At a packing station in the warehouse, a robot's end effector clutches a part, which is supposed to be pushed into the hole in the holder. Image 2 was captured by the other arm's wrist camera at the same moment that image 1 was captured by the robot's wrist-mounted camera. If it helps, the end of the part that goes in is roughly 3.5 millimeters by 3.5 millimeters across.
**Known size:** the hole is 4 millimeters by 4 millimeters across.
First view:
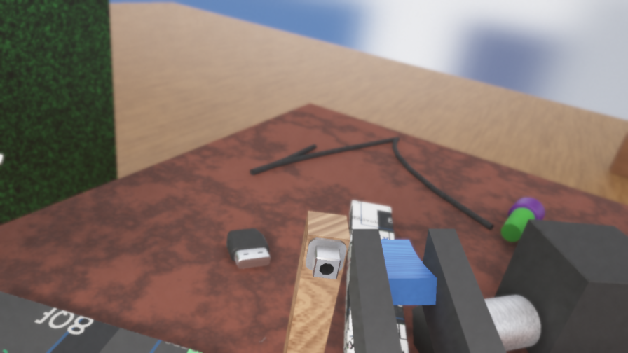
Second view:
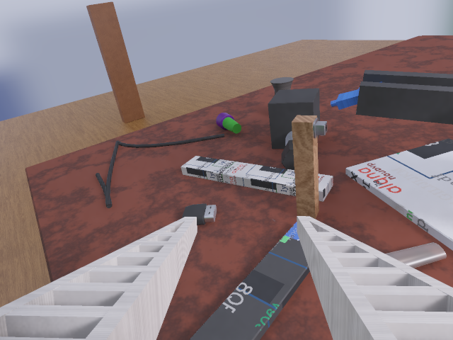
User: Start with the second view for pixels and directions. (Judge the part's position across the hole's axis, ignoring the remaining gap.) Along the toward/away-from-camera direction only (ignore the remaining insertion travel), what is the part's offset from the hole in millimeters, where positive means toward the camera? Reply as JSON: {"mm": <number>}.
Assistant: {"mm": -9}
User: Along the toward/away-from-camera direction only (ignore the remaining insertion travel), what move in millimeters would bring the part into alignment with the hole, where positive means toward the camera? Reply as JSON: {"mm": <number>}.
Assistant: {"mm": 9}
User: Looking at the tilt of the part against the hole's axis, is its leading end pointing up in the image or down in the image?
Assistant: Down
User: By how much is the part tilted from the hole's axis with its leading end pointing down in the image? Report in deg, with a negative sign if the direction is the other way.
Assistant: 15
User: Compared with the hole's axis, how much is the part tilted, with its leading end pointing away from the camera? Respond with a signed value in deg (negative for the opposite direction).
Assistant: 9
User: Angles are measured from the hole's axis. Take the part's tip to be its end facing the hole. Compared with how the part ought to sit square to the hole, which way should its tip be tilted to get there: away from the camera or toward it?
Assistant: Toward it
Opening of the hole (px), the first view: (326, 269)
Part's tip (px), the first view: (384, 244)
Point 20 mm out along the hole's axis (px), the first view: (330, 321)
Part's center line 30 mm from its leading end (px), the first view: (408, 289)
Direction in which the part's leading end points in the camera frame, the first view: [-0.01, -0.16, 0.99]
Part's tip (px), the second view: (331, 104)
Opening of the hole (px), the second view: (326, 128)
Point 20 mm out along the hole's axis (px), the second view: (360, 129)
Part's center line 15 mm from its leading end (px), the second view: (355, 97)
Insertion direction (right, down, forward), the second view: [-0.89, -0.09, 0.45]
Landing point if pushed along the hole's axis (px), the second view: (330, 104)
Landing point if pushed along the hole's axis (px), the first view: (384, 243)
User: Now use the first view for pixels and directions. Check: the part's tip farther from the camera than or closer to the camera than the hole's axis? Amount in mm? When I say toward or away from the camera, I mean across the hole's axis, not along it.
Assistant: Closer, 6 mm
